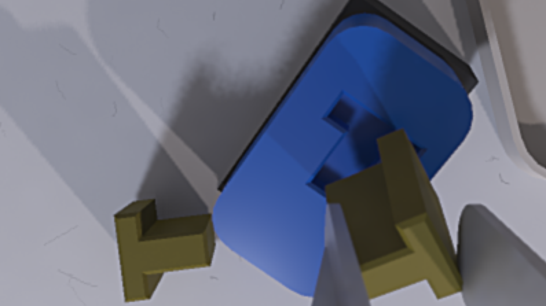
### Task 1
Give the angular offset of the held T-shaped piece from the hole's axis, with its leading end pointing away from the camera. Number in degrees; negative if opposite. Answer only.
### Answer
-17

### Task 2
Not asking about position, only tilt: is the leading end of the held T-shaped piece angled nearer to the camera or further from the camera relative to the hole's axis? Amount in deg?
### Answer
Nearer, 17 degrees

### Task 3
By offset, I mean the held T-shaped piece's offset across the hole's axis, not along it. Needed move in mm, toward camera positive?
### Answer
3.7 mm

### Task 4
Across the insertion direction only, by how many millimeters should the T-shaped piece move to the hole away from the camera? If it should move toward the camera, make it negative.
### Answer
-3.7 mm

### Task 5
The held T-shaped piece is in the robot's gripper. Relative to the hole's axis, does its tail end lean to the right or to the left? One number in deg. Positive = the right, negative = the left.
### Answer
7

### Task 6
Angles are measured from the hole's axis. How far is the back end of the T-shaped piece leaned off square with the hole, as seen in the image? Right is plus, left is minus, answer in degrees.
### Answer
7°

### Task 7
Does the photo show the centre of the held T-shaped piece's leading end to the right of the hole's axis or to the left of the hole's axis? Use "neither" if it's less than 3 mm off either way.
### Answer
Right

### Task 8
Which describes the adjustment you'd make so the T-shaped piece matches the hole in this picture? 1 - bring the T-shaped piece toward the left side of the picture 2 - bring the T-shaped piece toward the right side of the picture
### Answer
1

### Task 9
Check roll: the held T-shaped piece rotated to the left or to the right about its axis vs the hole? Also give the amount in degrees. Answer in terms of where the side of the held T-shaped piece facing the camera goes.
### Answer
Right, 29 degrees

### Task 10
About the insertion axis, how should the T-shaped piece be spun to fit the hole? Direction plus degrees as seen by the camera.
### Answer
CCW 29°

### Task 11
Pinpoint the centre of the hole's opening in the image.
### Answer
[354, 159]

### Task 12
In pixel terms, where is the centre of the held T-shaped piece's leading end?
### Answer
[376, 180]

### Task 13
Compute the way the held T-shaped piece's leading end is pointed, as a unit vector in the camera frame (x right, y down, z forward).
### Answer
[0.00, -0.55, 0.84]

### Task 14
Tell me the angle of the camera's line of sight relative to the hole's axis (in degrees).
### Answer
18 degrees

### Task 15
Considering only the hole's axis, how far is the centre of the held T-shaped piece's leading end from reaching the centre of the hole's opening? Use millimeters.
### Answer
5.2 mm

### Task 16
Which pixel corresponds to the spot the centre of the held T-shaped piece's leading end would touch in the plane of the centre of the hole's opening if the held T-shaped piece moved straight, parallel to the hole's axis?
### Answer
[376, 173]

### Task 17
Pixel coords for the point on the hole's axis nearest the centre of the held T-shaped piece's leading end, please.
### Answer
[353, 165]

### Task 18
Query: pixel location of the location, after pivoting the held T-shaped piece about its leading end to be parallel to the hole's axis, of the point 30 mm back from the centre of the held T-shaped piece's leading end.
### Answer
[377, 226]
